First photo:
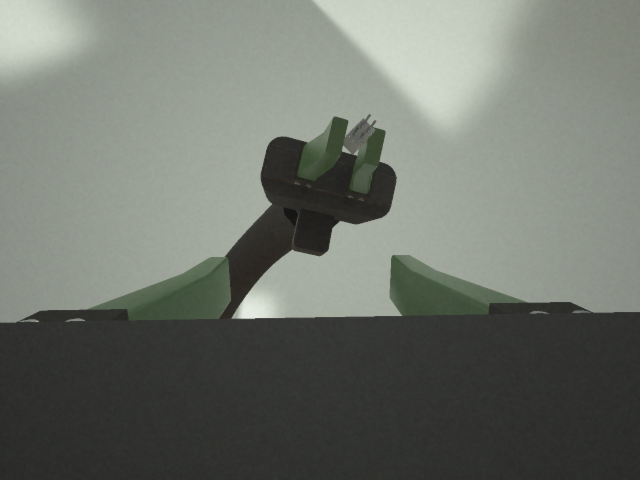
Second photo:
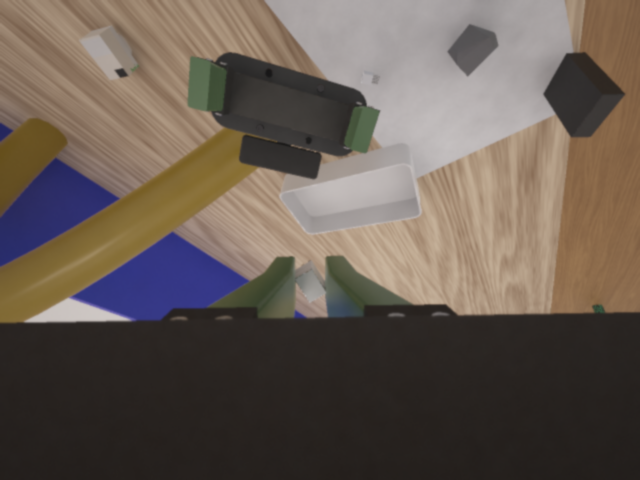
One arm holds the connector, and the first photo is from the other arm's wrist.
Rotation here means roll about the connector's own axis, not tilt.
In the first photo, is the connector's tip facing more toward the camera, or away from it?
toward

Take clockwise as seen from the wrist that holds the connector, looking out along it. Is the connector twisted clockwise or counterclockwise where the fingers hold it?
counterclockwise

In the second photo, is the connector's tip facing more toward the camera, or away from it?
away
